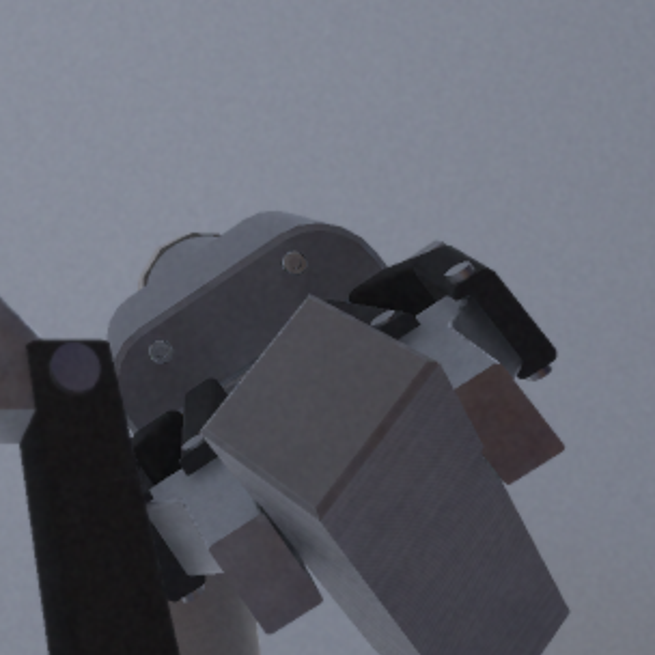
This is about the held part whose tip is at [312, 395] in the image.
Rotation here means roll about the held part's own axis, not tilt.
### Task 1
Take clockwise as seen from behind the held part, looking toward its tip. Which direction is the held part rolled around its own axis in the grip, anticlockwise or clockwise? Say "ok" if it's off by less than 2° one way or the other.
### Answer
Clockwise
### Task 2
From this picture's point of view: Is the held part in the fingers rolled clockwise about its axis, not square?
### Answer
No
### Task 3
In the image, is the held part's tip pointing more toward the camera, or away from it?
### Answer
Toward
